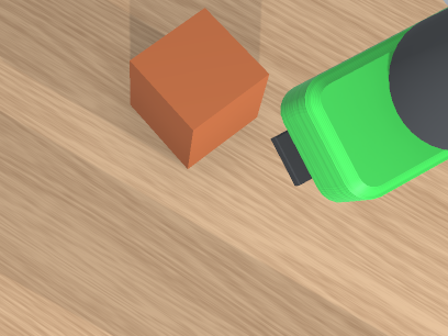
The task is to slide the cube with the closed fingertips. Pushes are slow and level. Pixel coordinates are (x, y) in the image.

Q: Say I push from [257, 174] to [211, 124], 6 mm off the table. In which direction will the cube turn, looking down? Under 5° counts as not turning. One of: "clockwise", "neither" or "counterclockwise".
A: neither
